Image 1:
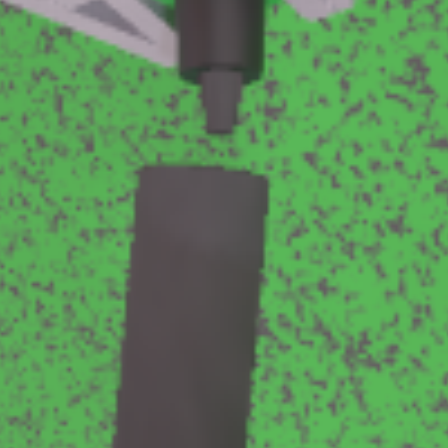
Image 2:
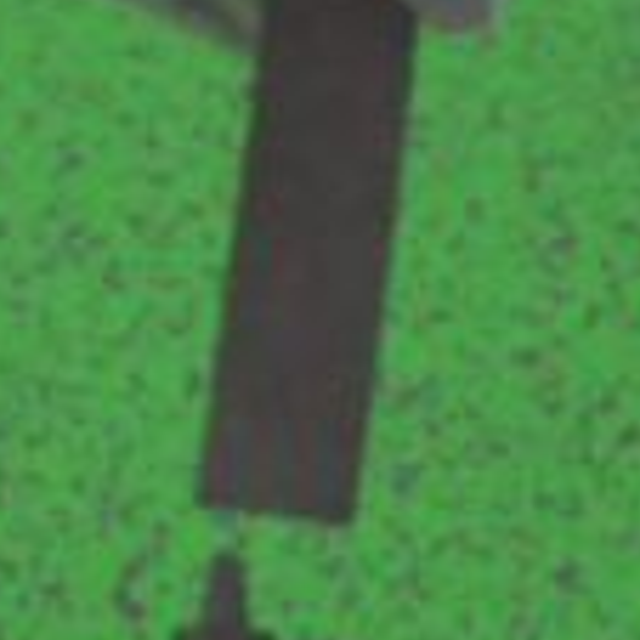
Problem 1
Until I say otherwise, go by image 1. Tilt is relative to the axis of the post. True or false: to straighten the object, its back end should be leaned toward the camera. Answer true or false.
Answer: true

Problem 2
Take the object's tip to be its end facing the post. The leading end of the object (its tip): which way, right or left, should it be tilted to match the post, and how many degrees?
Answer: Left, 4.6°

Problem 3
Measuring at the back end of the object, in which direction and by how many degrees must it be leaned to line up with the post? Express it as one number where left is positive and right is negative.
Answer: -4.6°

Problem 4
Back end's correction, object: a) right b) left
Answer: a

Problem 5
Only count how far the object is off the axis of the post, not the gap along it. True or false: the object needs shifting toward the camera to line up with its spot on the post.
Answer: True

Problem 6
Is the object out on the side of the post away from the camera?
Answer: Yes

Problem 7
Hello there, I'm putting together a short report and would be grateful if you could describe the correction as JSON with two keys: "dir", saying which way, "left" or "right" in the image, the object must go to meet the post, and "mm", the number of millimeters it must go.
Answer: {"dir": "right", "mm": 1}
